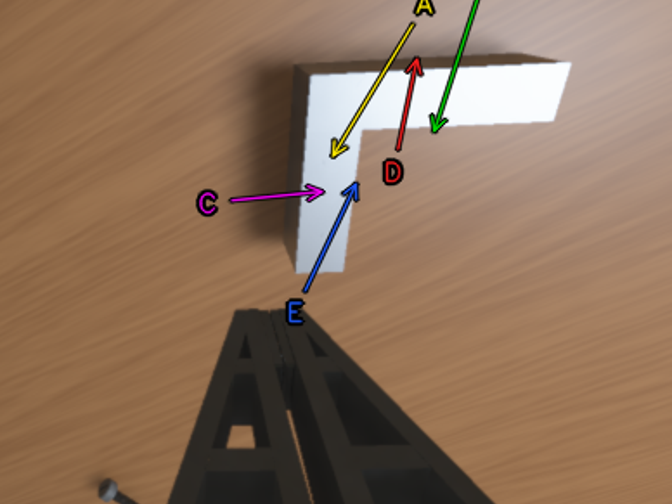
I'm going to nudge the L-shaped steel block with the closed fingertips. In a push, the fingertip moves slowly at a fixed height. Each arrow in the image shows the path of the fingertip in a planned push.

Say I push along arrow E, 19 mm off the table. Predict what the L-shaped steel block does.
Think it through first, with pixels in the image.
The push goes from [305, 290] to [355, 184].
In the image, it goes mostly up.
The center of mass is at [373, 135].
The push's line passes through the center of mass.
Pushing up, through the center of mass, slides it with almost no turn.
Answer: It slides along with almost no turn.
